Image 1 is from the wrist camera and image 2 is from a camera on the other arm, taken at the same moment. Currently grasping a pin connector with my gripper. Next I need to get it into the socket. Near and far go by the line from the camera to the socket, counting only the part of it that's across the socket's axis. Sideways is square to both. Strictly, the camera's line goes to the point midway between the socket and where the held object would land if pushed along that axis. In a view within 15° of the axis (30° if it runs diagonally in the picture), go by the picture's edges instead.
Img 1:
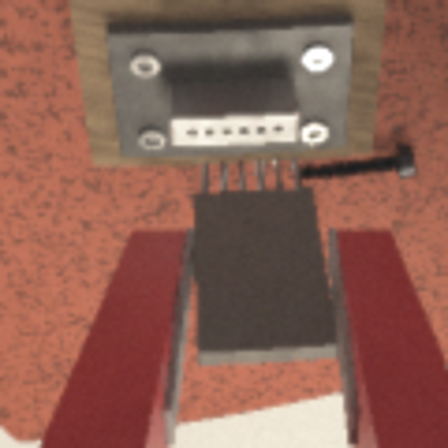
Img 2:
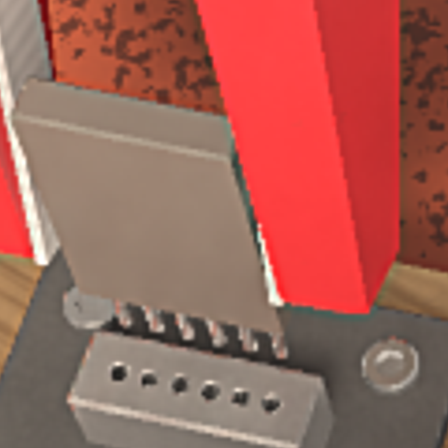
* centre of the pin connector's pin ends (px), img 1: (250, 162)
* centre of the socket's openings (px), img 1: (235, 131)
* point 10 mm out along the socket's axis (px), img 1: (239, 179)
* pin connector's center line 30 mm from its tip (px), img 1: (265, 331)
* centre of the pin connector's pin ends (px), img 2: (204, 336)
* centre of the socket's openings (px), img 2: (194, 387)
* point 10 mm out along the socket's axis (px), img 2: (173, 333)
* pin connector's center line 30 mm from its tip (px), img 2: (137, 144)
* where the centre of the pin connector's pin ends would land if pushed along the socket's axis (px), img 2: (219, 378)
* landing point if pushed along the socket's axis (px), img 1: (246, 125)

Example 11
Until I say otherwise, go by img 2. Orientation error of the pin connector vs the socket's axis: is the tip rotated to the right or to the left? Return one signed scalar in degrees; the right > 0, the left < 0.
-1

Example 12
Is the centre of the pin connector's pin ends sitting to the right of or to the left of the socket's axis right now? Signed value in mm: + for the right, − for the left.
2.0

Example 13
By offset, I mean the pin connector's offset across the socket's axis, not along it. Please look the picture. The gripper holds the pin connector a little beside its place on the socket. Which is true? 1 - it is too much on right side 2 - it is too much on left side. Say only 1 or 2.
1

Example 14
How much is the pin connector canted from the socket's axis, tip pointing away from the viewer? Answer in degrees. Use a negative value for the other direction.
-1

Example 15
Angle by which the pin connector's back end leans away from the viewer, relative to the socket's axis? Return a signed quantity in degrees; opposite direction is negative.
1
